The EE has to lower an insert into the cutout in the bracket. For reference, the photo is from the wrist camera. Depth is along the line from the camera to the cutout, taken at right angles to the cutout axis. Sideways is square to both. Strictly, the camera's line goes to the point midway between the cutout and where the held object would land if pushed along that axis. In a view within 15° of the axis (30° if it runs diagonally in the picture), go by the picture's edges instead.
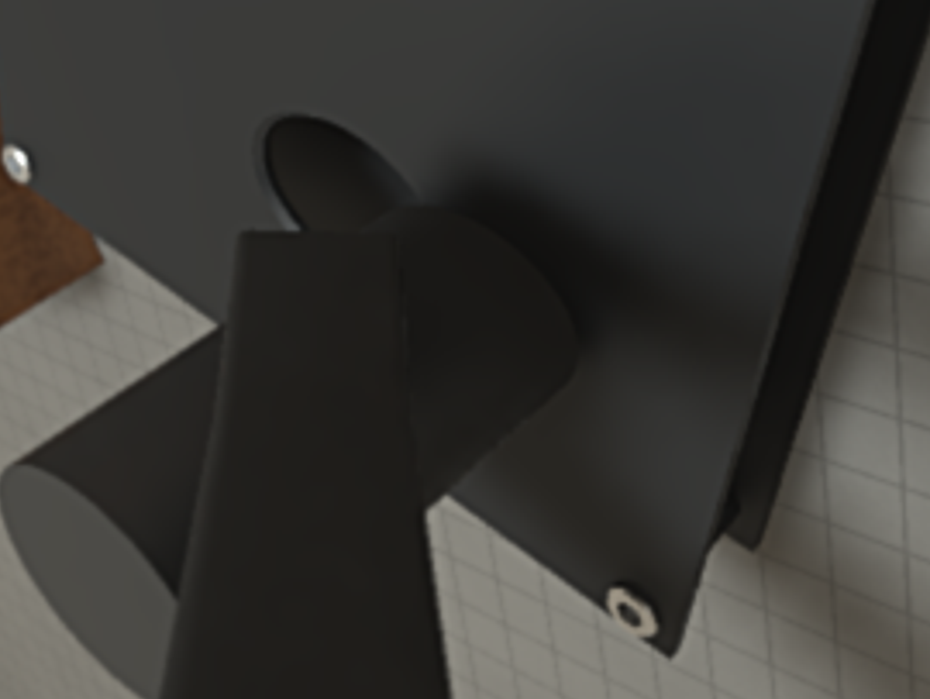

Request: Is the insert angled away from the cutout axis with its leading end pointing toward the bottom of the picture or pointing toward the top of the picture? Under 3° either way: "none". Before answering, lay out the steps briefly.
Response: Leading end at (469, 298)
50 mm back along its center line: (131, 562)
If it were straight, that would be at (133, 578)
The difference has a component of 14.9 px toward the top of the picture
At about 11.3 px/mm, that's 14.9 / 11.3 = 1.3 mm
Its rear end leans asin(1.3 / 50) = 1° that way, so its leading end points toward the bottom of the picture
Final answer: none
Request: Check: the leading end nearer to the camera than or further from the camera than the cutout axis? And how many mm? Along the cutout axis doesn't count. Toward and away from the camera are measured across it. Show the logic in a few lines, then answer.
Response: Leading end at (469, 298), cutout at (342, 206)
Gap along the axis ≈ 3.0 mm
Pushed straight in, it lands at (485, 285)
Its miss has a component of 68.0 px nearer to the camera
Scale that way ≈ 5.01 px/mm
Offset = 68.0 / 5.01 = 13.6 mm
Final answer: nearer, 13.6 mm
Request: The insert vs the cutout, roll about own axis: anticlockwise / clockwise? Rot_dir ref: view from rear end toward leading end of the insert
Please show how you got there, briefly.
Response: Across its leading end, its midline runs from (373, 243) to (576, 360)
Matched to the cutout, that would run from (373, 237) to (575, 366)
So it's rolled about 3° anticlockwise
Final answer: anticlockwise
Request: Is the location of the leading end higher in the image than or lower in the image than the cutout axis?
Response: lower
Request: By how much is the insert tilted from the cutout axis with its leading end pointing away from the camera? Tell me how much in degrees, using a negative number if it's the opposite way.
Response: 2
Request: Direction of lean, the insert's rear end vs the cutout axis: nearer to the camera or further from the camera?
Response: nearer
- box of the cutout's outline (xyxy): [258, 118, 435, 294]
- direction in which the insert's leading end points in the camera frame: [0.66, -0.34, 0.67]
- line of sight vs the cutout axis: 54°
